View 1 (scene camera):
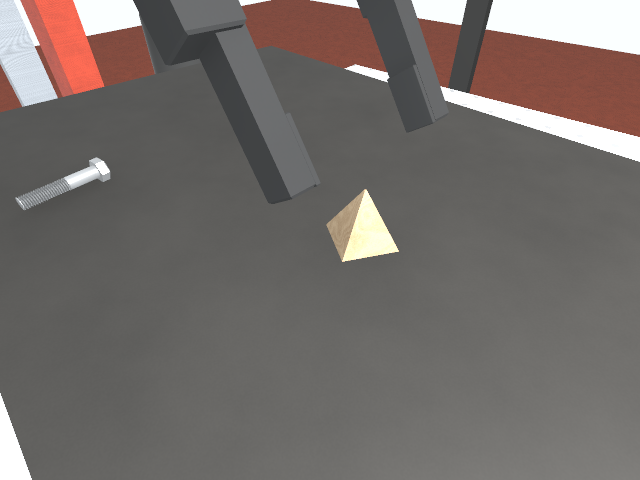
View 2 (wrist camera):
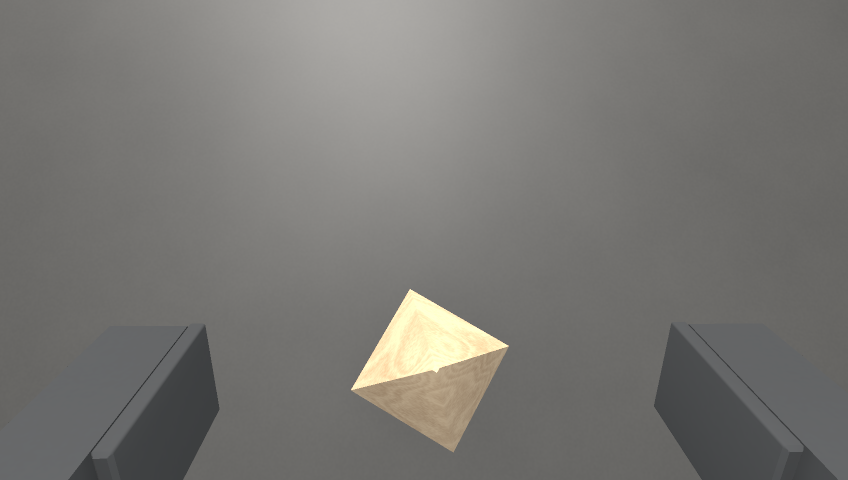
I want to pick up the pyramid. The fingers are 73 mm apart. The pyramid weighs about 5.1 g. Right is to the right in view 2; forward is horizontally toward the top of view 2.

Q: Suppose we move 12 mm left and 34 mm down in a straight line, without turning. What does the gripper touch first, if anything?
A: Nothing
